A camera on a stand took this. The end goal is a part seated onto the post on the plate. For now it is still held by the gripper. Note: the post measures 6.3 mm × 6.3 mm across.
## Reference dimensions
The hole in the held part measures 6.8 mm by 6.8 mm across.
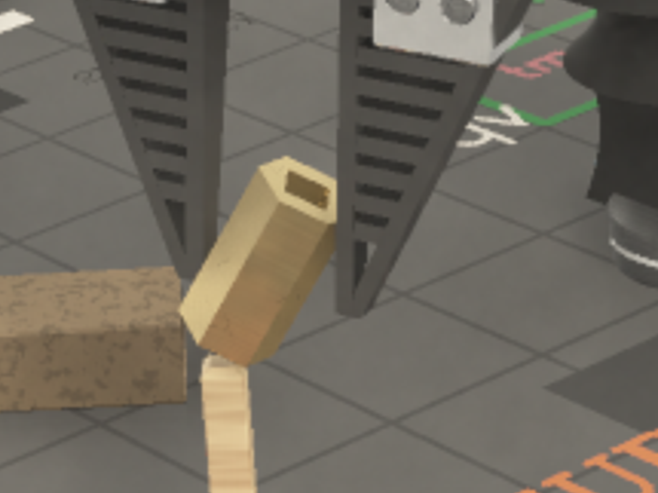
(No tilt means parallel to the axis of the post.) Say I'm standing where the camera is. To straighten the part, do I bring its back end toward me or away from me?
Away

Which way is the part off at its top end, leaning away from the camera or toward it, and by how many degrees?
Toward the camera, 8°

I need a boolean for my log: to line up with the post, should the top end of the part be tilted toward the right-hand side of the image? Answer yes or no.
no

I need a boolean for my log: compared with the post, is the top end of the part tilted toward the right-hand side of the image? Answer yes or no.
yes

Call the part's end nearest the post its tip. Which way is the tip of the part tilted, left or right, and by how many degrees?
Left, 29 degrees
